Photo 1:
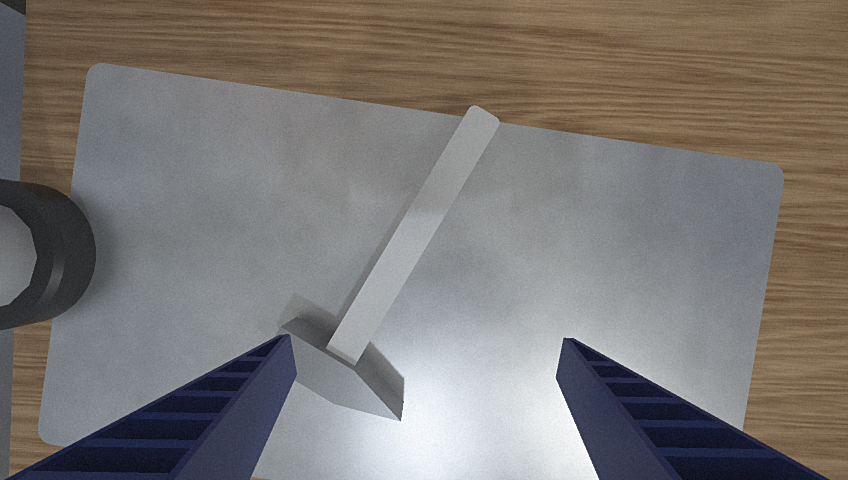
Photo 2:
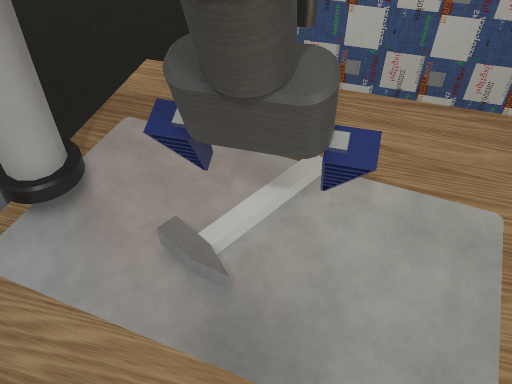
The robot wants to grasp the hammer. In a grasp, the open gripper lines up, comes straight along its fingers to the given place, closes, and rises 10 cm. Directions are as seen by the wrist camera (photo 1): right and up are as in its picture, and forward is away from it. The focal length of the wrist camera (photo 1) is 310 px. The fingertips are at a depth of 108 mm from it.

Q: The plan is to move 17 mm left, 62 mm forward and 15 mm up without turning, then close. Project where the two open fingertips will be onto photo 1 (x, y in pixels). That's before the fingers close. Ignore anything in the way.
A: [309, 285] and [478, 287]

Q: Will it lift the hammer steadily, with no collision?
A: No
